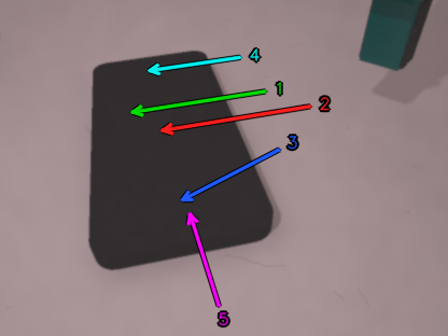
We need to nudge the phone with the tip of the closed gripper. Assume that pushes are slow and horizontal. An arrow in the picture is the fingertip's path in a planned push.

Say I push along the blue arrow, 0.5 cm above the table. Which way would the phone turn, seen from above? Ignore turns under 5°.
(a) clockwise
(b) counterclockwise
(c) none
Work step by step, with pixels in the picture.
The push goes from (278, 149) to (182, 199).
In the picture, it goes mostly left.
The center of mass is at (163, 131).
The push's line passes below the center of mass.
Pushing left, below the center of mass, turns it clockwise.
Answer: a
